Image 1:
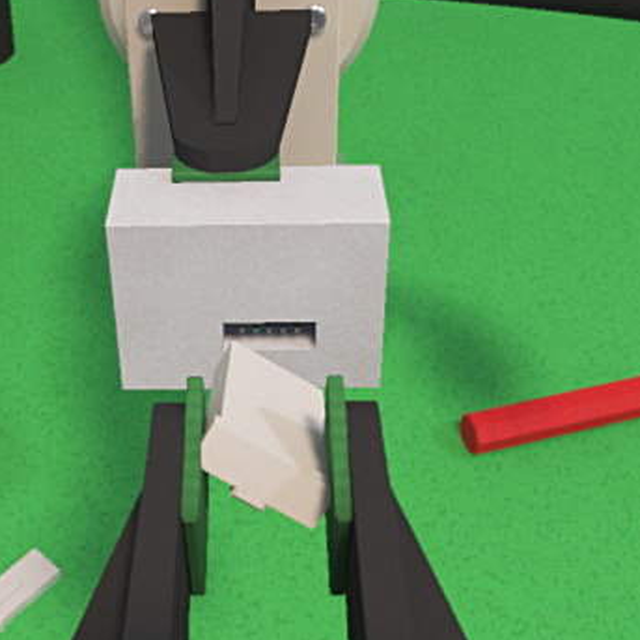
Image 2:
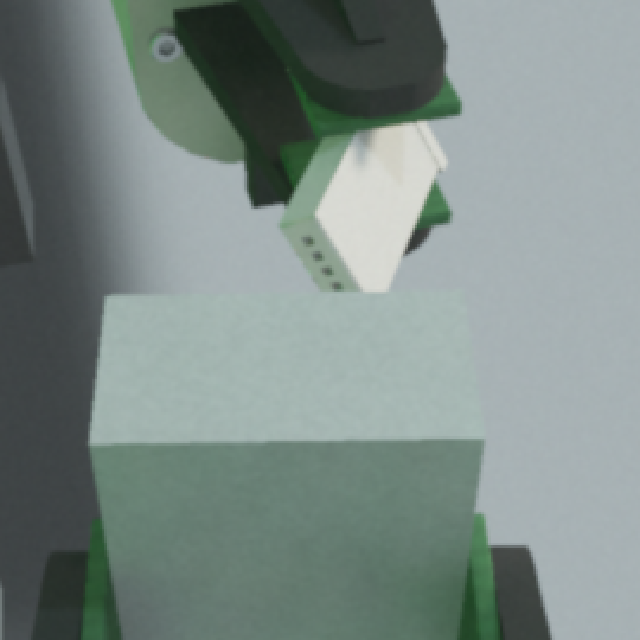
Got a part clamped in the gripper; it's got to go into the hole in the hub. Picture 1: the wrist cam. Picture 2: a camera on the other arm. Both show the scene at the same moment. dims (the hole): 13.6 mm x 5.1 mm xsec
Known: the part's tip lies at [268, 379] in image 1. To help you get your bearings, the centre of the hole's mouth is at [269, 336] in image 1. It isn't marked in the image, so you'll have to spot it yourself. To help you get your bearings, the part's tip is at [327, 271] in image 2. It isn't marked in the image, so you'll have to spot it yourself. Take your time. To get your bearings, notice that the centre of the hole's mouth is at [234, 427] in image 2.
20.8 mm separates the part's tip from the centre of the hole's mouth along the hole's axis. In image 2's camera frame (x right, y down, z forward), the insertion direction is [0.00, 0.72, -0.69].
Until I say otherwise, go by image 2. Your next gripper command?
Swing the part's tail end 19° to the left, pivoting on its leading end. Roll it 31° anticlockwise, as seen from its tail end. Move the part 9 mm to the left. Then slide it straight in.

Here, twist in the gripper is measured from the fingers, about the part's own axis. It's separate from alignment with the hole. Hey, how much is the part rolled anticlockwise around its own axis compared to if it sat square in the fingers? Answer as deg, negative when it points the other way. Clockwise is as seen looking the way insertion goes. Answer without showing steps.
-31
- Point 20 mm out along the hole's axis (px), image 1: [271, 429]
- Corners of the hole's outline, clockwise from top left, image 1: [222, 322], [316, 321], [316, 349], [223, 350]
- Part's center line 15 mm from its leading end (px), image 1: [266, 426]
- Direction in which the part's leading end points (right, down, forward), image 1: [0.05, -0.26, 0.96]
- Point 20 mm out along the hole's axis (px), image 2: [237, 276]
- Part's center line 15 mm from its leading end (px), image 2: [368, 183]
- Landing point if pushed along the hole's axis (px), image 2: [335, 427]
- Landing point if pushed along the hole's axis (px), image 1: [267, 285]

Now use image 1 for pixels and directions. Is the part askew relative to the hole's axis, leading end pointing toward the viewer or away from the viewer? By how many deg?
19° away

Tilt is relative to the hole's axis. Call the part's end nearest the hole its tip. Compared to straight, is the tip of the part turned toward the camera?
No

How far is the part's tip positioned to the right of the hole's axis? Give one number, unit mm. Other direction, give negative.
0
